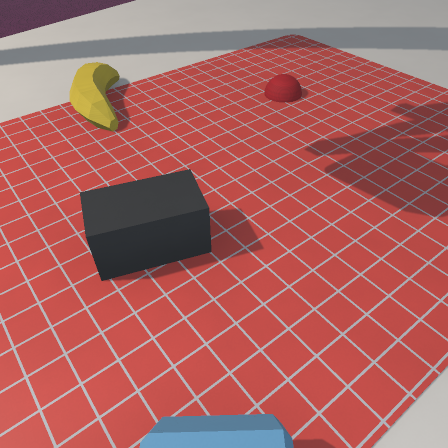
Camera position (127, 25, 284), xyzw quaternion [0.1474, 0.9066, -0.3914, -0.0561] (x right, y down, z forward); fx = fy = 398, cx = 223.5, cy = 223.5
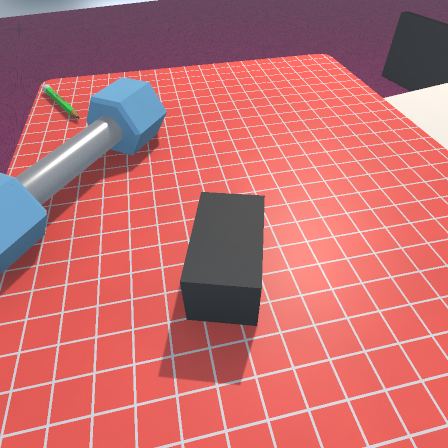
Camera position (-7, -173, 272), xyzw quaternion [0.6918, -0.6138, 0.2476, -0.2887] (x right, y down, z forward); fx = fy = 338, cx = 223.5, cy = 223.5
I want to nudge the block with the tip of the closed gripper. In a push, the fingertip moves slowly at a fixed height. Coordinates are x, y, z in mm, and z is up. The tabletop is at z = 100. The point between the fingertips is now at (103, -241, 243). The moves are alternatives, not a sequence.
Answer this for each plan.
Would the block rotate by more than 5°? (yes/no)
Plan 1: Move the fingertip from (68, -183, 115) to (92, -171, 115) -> no
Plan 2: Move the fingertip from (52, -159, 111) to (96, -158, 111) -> no
